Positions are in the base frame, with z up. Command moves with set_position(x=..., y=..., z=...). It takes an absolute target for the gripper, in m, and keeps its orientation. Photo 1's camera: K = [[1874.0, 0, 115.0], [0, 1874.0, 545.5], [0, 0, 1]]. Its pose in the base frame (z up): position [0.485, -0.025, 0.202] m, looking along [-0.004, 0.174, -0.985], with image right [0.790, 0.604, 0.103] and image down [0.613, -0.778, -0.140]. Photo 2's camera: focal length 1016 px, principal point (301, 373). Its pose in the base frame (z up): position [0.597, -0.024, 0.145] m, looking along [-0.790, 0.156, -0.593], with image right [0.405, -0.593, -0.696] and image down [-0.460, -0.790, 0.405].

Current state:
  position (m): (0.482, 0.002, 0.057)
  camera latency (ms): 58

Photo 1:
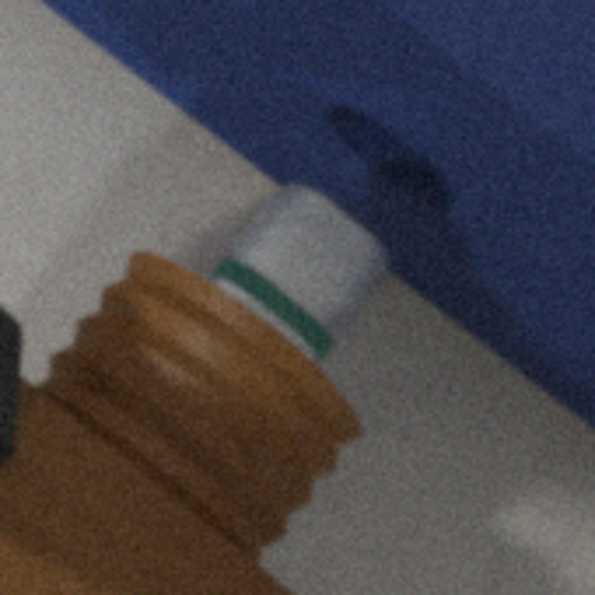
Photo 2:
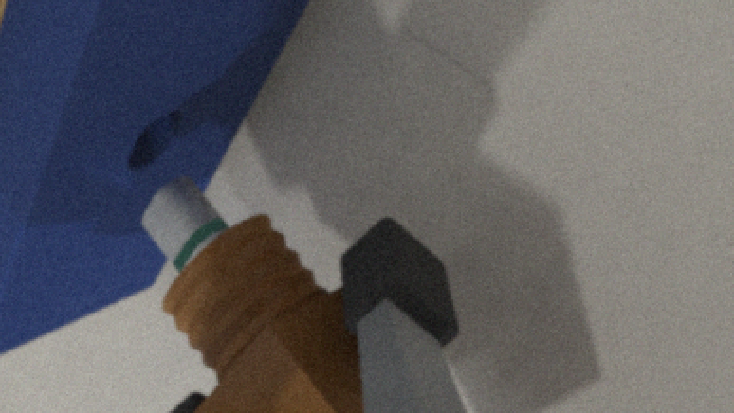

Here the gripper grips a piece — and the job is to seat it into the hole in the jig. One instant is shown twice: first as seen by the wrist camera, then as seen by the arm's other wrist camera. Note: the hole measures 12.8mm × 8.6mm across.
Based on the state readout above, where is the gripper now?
(0.482, 0.002, 0.057)
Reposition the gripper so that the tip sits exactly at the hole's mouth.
set_position(x=0.482, y=0.011, z=0.052)
